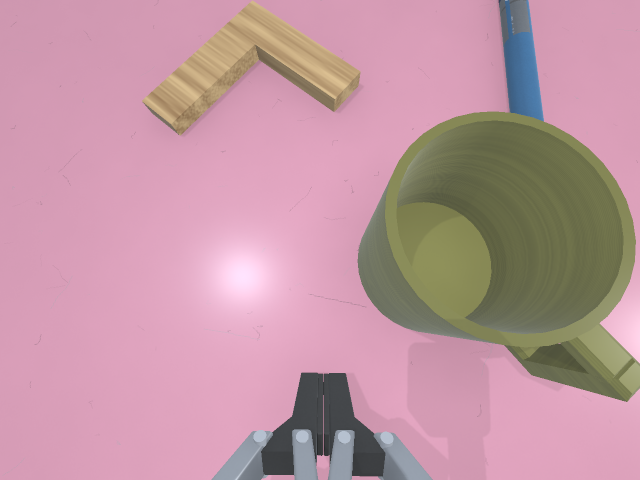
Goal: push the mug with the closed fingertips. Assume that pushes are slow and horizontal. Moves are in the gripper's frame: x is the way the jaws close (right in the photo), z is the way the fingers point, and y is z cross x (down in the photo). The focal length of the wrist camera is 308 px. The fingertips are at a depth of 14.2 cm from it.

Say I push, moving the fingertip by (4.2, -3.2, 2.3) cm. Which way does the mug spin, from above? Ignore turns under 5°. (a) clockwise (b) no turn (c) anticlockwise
b

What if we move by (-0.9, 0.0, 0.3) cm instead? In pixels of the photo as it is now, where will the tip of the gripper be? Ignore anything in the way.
(304, 378)

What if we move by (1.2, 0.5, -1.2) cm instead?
(351, 413)
